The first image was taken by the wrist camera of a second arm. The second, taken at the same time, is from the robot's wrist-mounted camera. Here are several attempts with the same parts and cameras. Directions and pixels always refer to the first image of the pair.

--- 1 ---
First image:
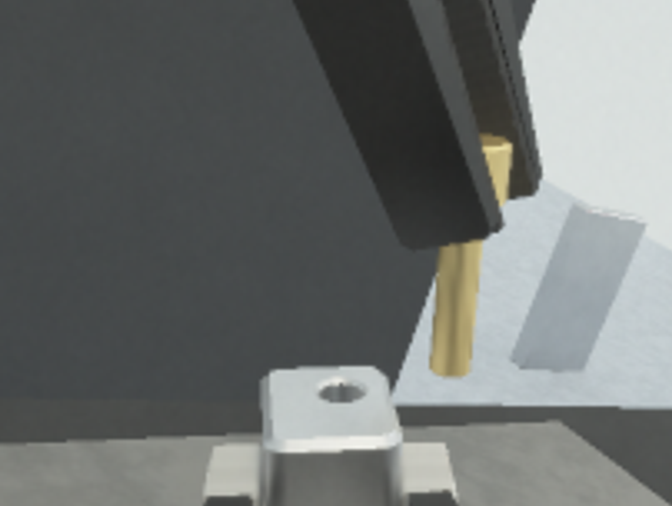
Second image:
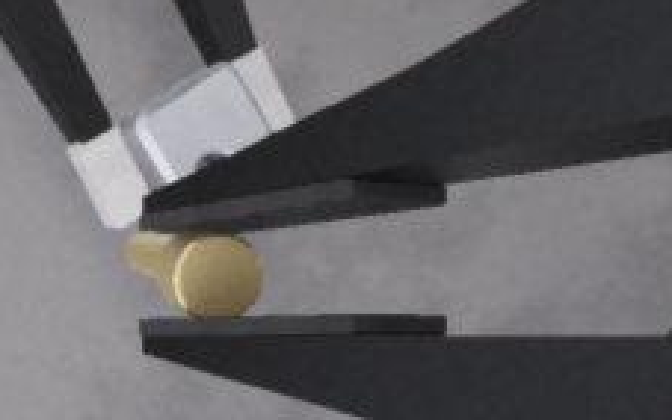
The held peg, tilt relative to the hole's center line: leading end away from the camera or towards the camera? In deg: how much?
Towards, 5°
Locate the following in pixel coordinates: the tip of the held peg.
(449, 370)
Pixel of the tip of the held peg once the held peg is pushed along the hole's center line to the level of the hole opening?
(449, 373)
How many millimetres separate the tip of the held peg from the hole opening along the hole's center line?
0.4 mm

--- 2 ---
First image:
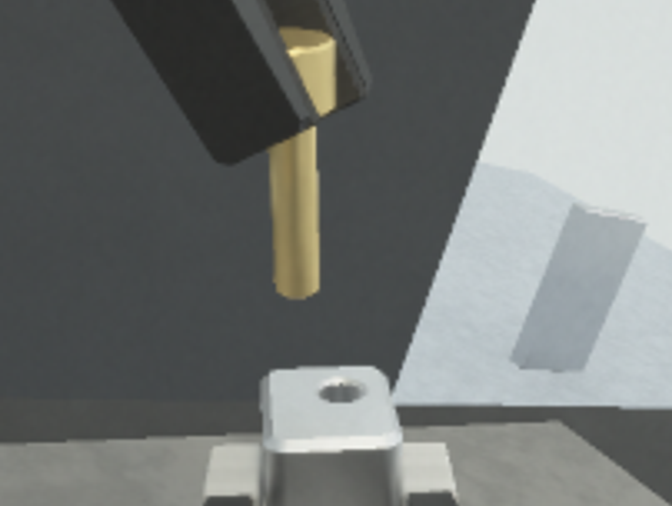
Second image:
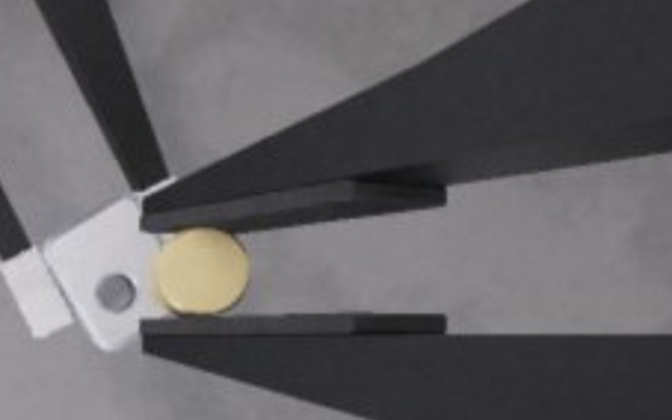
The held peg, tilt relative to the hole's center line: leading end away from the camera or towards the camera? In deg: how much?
Away, 3°
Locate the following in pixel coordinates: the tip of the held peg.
(297, 289)
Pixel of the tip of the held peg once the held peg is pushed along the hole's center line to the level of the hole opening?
(299, 381)
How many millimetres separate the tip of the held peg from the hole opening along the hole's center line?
15.2 mm
